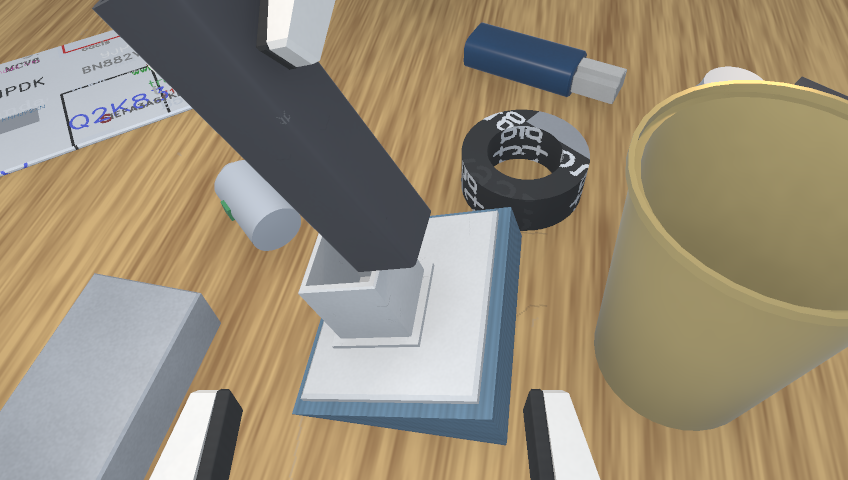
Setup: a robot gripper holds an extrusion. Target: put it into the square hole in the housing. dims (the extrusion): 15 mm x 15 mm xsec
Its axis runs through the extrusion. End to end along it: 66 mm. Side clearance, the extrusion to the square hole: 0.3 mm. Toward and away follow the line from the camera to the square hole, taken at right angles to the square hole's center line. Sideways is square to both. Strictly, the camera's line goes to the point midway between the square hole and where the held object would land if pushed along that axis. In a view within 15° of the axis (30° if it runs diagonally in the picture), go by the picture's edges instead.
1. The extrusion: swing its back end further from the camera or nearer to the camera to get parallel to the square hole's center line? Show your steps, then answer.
If it were straight, the extrusion would be seen about 45° from end-on
It's seen about 50° from end-on
Its back end leans 50 - 45 = 5° further from the camera, so its tip points nearer to the camera
=> nearer
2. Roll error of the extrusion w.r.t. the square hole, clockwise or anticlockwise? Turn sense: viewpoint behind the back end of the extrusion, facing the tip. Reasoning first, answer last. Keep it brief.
Across its tip, its midline runs from (384, 270) to (402, 212)
Matched to the square hole, that would run from (386, 269) to (400, 213)
So it's rolled about 5° clockwise
=> clockwise
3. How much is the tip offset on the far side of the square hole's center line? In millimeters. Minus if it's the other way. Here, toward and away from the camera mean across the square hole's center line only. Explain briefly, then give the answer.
Tip at (393, 240), square hole at (345, 254)
Gap along the axis ≈ 1.6 mm
Pushed straight in, it lands at (396, 244)
Its miss has a component of 21.7 px nearer to the camera
Scale that way ≈ 3.2 px/mm
Offset = 21.7 / 3.2 = 6.8 mm
=> -6.8
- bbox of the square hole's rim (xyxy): [305, 223, 384, 286]
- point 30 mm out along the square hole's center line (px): (272, 159)
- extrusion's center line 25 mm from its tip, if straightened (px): (340, 157)
